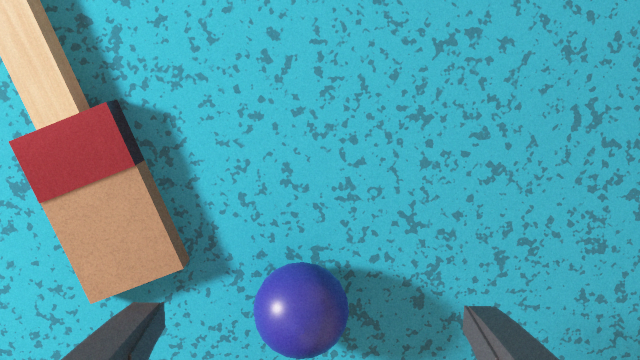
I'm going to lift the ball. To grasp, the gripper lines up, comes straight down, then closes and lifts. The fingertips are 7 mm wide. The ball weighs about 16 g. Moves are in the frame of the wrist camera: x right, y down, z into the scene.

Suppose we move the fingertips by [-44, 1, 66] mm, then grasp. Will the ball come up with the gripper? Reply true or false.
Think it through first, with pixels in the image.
Open fingertips: [95, 277] and [308, 280]
Their height above the table: 21 mm
Way in: a finger hits the ball at [309, 301].
Answer: false

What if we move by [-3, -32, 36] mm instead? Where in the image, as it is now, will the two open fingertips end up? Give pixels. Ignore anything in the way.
[184, 193] and [429, 196]

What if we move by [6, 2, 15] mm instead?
[197, 310] and [471, 313]
